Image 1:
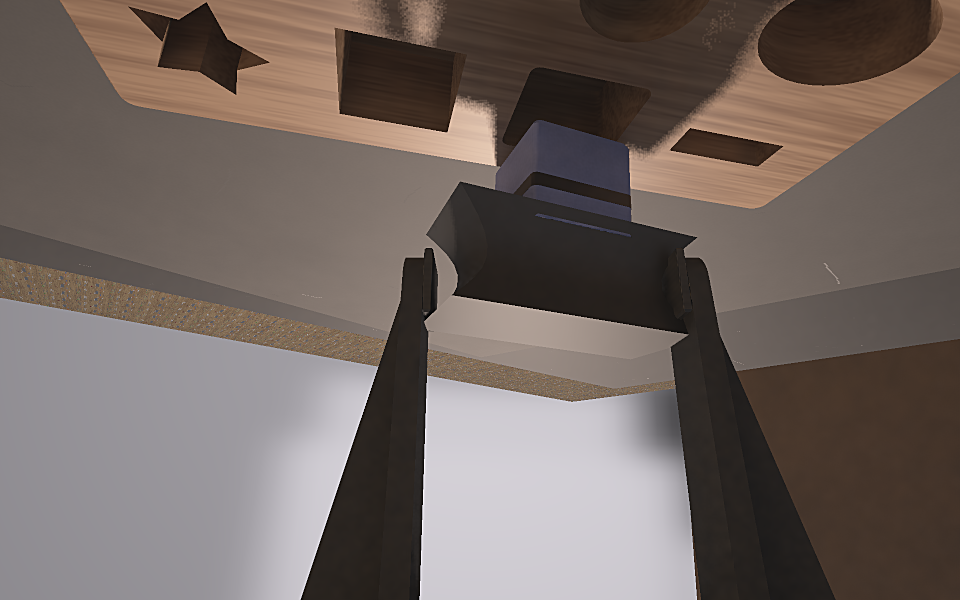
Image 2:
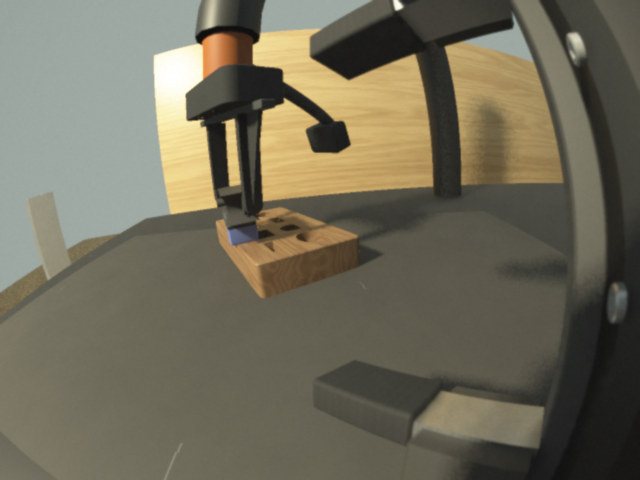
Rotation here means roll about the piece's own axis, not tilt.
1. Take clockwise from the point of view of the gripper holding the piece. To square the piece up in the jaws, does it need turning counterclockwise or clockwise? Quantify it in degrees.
counterclockwise, 20°
